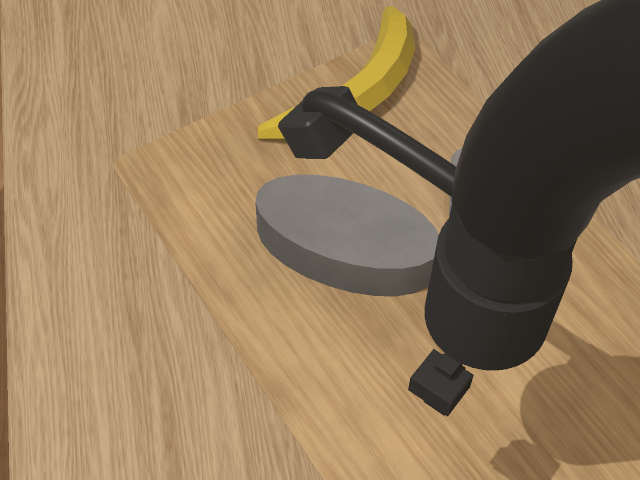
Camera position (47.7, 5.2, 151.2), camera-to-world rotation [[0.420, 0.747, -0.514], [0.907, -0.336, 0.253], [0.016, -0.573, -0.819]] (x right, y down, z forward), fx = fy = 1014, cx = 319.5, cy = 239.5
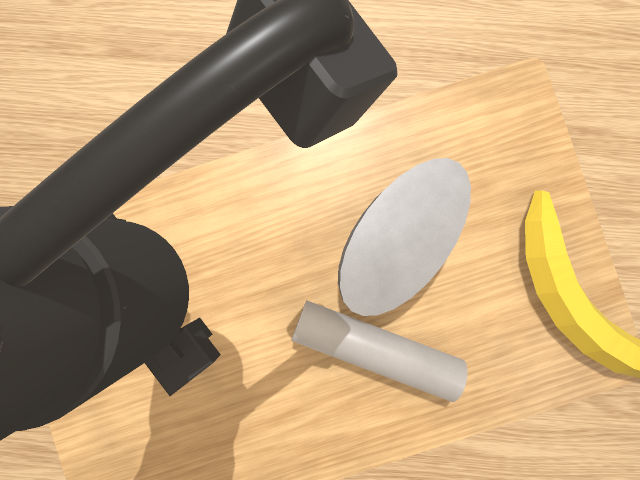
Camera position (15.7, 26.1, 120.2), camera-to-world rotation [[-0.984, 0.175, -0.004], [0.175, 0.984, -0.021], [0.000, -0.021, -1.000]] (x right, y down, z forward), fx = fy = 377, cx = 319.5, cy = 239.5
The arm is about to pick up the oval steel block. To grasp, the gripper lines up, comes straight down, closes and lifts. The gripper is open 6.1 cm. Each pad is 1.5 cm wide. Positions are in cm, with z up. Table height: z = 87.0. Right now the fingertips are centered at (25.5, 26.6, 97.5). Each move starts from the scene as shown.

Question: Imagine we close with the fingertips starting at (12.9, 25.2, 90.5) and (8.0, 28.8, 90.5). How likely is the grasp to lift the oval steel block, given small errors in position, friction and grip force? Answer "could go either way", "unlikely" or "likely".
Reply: unlikely

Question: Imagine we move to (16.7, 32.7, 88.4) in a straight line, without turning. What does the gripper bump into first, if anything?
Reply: The solid steel rod

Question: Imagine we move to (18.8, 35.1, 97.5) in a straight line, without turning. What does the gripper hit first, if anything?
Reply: Nothing

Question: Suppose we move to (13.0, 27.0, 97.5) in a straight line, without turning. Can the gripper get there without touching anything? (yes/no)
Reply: yes

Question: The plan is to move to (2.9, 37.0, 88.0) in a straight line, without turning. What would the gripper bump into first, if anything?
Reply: The oval steel block
